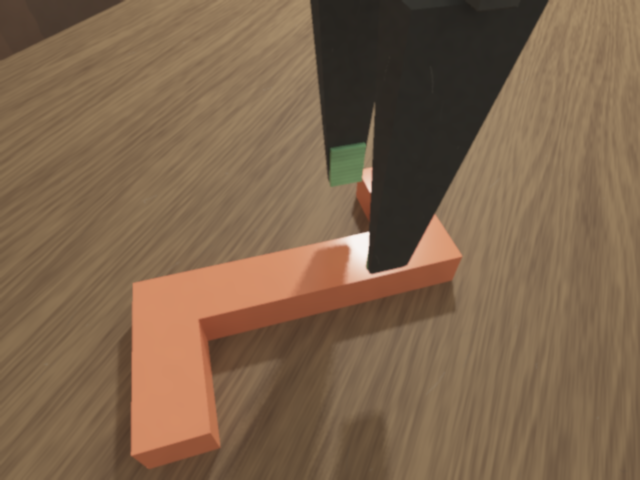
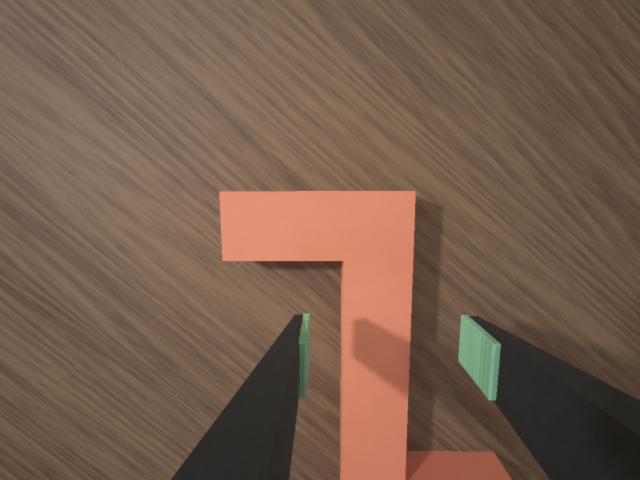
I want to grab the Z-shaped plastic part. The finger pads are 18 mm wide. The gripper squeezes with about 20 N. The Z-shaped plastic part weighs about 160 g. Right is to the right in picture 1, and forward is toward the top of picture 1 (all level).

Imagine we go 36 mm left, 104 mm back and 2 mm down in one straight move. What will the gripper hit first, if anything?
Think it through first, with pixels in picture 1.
Path of the gripper's tip: [363, 220] to [274, 456]
Height above the table: 48 mm to 46 mm
Nothing is in the way.
Answer: Nothing
